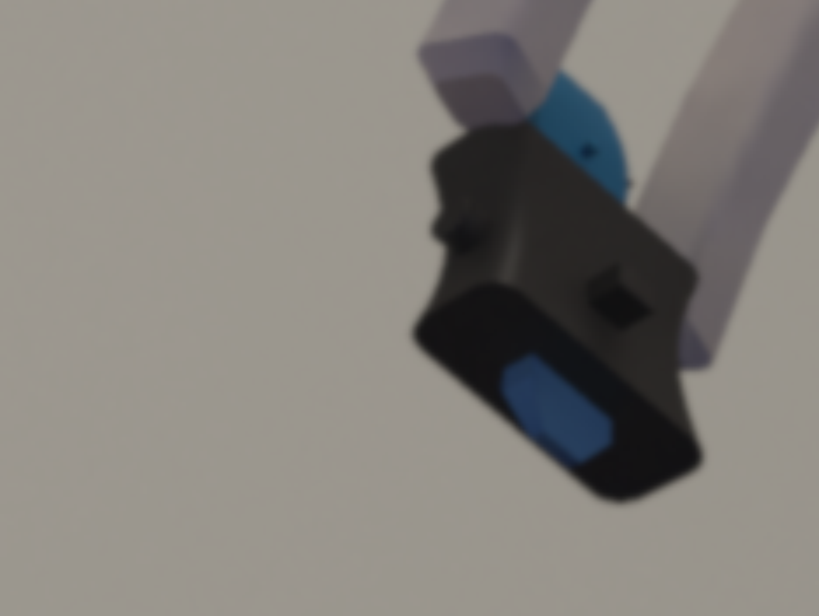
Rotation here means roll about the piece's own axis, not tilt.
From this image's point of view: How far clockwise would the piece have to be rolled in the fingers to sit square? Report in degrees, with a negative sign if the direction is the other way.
16
